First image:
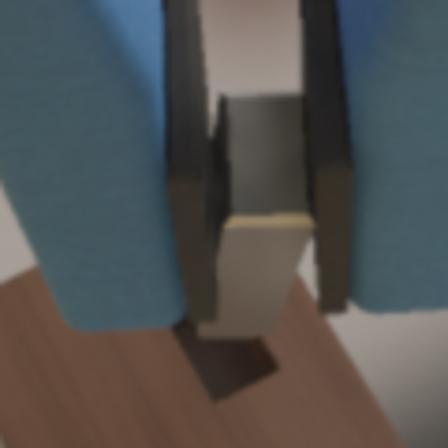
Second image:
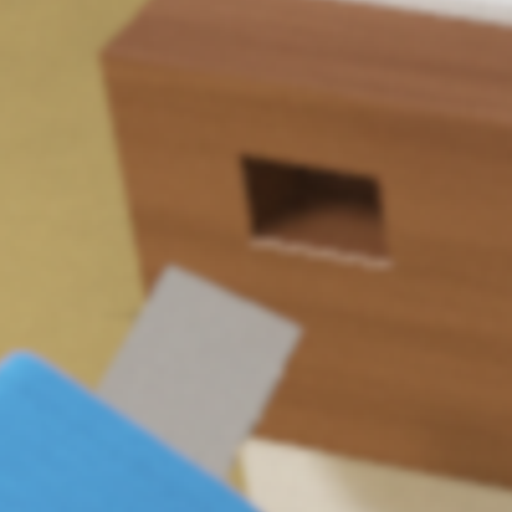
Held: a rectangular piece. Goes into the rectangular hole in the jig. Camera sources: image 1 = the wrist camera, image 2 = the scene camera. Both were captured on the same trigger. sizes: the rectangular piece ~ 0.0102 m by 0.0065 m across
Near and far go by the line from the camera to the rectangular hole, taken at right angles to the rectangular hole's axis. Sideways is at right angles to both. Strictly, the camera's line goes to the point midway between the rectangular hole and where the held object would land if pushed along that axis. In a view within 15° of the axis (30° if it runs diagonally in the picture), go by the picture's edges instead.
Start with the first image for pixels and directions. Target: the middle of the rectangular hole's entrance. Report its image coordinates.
[219, 340]
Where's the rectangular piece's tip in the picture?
[232, 285]
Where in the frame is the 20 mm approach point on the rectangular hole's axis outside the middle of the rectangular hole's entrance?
[225, 266]
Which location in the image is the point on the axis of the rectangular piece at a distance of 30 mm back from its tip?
[259, 186]
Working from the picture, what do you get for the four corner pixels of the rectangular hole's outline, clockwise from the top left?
[159, 310], [226, 277], [280, 370], [213, 404]
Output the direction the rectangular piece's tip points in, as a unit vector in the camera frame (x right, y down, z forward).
[-0.07, 0.32, 0.95]
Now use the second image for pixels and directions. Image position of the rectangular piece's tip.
[225, 322]
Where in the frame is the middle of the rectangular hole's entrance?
[314, 210]
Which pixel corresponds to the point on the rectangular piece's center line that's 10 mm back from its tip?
[177, 409]
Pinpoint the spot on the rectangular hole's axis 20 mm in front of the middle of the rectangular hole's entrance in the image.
[191, 363]
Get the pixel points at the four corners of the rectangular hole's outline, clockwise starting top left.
[238, 154], [378, 178], [389, 265], [252, 240]
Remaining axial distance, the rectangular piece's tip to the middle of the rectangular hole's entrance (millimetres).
15.7 mm
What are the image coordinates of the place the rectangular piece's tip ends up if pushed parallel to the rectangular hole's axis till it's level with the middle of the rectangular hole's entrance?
[320, 203]
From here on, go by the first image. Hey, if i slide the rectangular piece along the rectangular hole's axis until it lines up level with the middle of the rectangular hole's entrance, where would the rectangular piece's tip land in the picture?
[228, 341]
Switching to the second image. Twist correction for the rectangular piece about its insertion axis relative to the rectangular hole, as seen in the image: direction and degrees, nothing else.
counterclockwise 26°
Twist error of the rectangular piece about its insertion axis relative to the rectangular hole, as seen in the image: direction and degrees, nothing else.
clockwise 26°
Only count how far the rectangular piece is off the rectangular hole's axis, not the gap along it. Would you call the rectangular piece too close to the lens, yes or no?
Yes
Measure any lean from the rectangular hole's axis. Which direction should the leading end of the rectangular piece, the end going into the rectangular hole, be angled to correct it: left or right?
right
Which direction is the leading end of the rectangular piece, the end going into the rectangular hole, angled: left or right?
left
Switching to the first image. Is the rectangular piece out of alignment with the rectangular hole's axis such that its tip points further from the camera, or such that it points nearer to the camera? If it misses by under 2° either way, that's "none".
further
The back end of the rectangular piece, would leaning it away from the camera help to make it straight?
Yes
